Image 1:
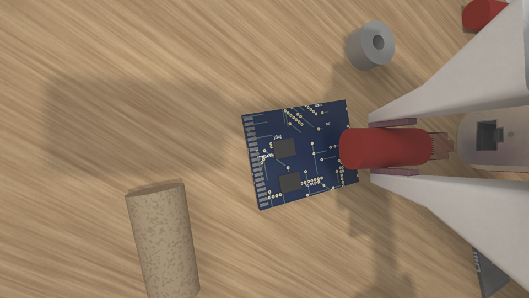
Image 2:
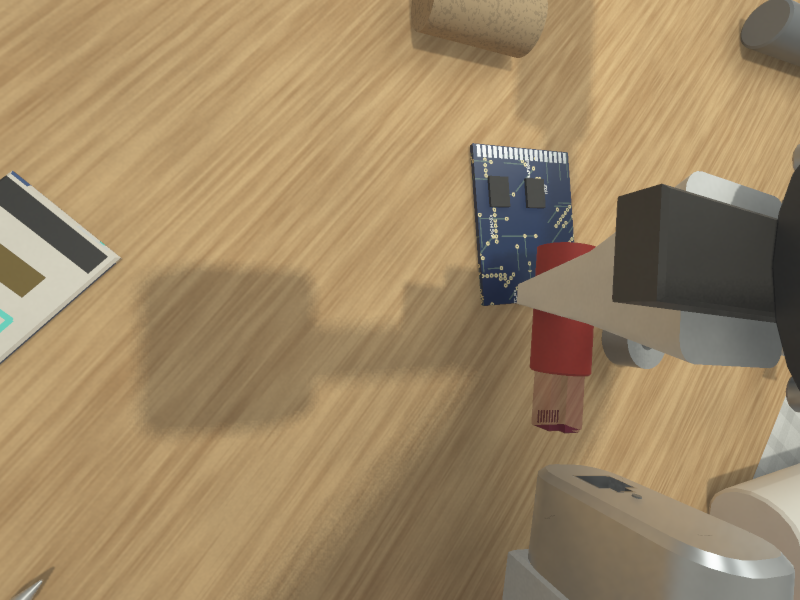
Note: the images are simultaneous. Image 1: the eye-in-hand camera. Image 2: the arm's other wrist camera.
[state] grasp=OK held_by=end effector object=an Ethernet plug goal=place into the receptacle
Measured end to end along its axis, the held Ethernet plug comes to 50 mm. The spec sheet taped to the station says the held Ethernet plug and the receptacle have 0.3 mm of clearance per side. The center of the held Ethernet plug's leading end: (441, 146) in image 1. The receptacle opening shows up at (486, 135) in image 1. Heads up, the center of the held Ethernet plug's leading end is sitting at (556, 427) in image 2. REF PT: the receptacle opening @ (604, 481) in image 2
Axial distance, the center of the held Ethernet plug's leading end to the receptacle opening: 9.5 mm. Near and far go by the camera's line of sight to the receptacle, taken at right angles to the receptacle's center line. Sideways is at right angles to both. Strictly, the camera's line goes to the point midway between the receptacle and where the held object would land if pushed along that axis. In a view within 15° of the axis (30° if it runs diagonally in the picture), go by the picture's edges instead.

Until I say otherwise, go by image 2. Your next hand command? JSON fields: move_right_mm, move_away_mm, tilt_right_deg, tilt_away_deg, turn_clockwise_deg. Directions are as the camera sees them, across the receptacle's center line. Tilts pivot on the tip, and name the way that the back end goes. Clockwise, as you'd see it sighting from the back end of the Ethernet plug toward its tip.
{"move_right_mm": 12.5, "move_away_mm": -5.2, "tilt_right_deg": 3, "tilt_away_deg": 3, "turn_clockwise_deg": 0}
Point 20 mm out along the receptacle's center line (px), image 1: (454, 131)
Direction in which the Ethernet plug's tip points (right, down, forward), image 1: [0.93, -0.03, 0.38]
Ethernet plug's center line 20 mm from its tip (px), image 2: (560, 354)
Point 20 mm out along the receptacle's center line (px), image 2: (612, 400)
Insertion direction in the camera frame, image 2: [-0.15, 0.98, -0.09]
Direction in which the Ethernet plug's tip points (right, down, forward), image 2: [-0.08, 1.00, -0.05]
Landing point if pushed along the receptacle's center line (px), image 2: (552, 463)
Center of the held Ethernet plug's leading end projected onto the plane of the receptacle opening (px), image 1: (455, 147)
